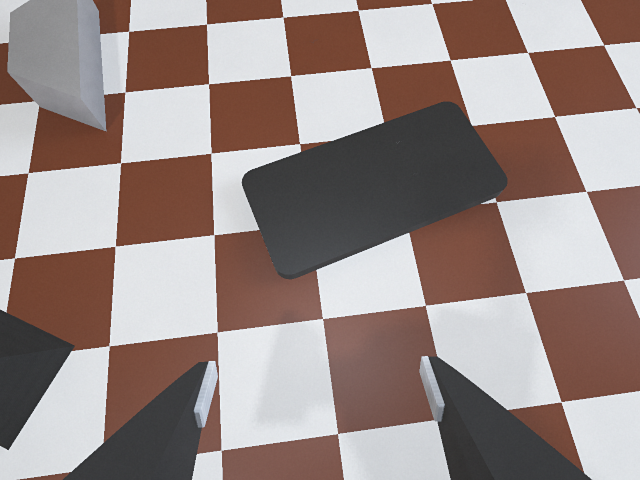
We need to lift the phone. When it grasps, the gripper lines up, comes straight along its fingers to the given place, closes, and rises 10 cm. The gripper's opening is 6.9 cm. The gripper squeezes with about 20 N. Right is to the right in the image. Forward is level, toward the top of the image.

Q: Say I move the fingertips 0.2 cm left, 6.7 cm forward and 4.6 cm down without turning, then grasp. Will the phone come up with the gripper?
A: No.

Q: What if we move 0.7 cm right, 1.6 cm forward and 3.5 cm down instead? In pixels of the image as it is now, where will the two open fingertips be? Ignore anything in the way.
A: (255, 336) and (414, 333)

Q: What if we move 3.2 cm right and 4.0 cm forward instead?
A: (311, 257) and (494, 253)

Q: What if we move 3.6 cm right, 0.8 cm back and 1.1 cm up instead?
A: (323, 393) and (547, 388)
